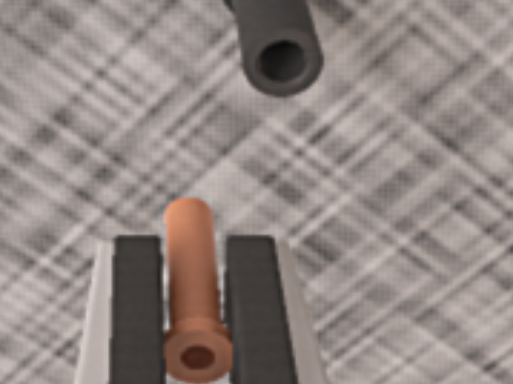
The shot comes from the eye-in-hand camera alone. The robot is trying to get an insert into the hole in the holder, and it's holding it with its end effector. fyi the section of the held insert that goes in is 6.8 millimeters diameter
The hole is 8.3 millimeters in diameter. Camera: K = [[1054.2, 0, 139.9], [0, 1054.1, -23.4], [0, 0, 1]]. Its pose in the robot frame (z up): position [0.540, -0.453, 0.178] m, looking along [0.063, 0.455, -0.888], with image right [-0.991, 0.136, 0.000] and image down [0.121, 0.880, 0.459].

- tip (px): (189, 215)
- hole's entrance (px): (283, 63)
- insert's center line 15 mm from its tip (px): (193, 292)
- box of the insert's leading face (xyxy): [165, 197, 212, 234]
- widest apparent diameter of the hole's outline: 50 px
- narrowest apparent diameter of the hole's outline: 42 px
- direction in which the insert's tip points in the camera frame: [0.00, -0.46, 0.89]
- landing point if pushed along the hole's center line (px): (181, 91)

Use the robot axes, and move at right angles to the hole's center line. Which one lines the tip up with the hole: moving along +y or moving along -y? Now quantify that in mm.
3 mm -y

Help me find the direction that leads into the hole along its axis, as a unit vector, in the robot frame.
[0.00, 0.00, -1.00]

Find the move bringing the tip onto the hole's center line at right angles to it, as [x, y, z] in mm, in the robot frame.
[-17.4, -3.2, 0.0]

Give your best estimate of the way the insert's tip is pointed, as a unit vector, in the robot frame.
[0.00, 0.00, -1.00]

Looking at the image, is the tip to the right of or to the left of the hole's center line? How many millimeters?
17 mm left

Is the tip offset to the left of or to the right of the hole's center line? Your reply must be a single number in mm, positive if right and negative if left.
-17

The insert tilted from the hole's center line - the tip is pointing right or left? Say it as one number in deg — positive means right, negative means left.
0

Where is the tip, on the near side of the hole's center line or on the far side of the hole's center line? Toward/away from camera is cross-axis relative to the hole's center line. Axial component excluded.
far side
